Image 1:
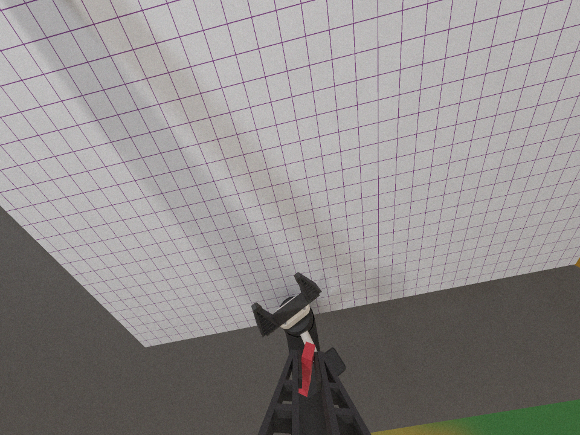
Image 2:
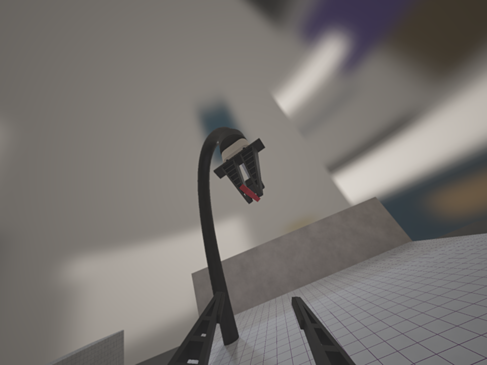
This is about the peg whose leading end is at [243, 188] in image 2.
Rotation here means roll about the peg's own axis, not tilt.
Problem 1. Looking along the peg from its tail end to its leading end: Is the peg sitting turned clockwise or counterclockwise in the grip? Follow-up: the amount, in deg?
Clockwise, 17°

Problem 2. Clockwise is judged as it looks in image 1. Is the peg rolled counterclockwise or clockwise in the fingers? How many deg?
Clockwise, 17°

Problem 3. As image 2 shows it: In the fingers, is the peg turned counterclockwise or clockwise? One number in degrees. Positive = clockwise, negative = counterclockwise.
-17
